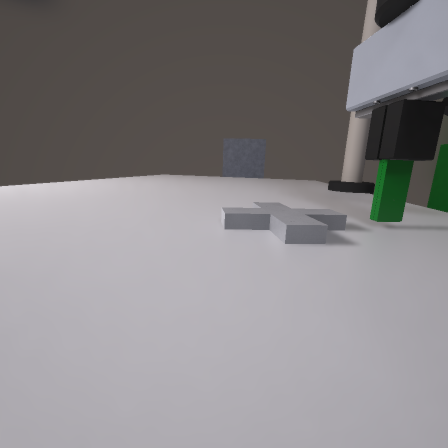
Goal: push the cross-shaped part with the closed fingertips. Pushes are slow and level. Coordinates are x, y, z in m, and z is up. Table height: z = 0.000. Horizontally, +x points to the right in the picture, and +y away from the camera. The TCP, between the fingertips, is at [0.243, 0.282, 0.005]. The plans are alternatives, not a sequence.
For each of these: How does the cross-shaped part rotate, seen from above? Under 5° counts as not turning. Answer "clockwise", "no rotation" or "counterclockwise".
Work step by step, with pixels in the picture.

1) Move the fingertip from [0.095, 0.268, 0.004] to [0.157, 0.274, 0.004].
Center of mass: [281, 218]
Path: [199, 219] to [280, 220]
The line of the push goes through the center of mass.
That leaves almost no lever to turn it.
Answer: no rotation

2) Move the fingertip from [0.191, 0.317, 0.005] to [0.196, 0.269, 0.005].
Center of mass: [281, 218]
Path: [306, 210] to [334, 222]
Looking along the push, its line passes 0.038 m left of the center of mass.
Pushing on the left turns it clockwise.
Answer: clockwise

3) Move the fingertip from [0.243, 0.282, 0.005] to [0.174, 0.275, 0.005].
Center of mass: [281, 218]
Path: [385, 220] to [301, 220]
Looking along the push, its line passes 0.001 m left of the center of mass.
That leaves almost no lever to turn it.
Answer: no rotation

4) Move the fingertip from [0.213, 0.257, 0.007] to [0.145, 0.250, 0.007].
Center of mass: [281, 218]
Path: [365, 223] to [271, 223]
Looking along the push, its line passes 0.023 m left of the center of mass.
Pushing on the left turns it clockwise.
Answer: clockwise

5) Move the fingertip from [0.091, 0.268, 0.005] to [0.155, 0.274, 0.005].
Center of mass: [281, 218]
Path: [193, 218] to [278, 219]
The line of the push goes through the center of mass.
That leaves almost no lever to turn it.
Answer: no rotation
